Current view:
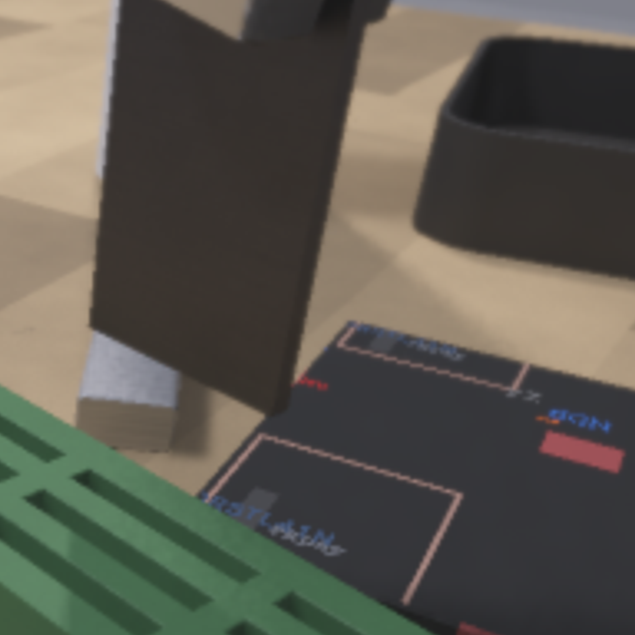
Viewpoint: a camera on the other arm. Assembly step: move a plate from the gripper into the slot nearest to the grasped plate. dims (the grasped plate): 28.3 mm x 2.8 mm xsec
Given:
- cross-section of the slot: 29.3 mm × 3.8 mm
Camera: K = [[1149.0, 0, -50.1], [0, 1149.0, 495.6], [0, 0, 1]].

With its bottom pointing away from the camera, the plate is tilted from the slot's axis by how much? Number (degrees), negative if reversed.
0
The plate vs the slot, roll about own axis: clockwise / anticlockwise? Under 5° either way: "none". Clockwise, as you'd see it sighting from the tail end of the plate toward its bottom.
none
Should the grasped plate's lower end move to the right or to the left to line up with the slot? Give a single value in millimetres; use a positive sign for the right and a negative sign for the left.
+0.1
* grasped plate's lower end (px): [181, 367]
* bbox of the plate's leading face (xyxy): [88, 323, 287, 419]
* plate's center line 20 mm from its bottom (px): [205, 199]
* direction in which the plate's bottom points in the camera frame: [-0.02, 0.84, 0.55]
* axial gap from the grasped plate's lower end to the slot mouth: 21.8 mm
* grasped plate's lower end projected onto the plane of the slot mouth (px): [159, 521]
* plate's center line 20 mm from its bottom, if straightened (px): [205, 199]
